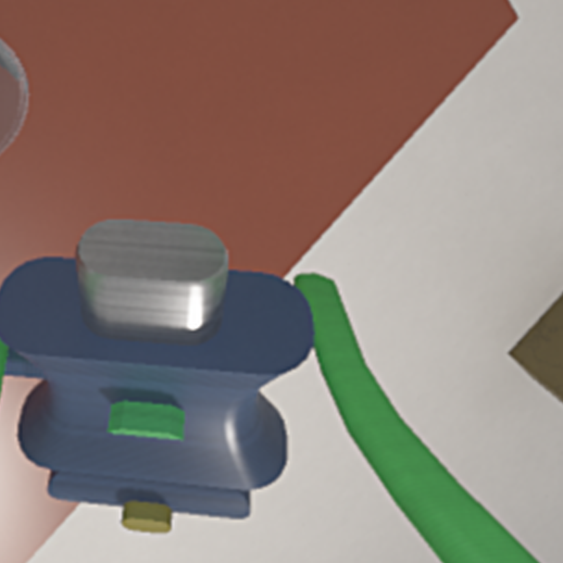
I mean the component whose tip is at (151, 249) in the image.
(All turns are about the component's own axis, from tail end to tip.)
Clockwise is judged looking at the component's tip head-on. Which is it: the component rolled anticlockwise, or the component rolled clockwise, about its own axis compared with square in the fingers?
Clockwise
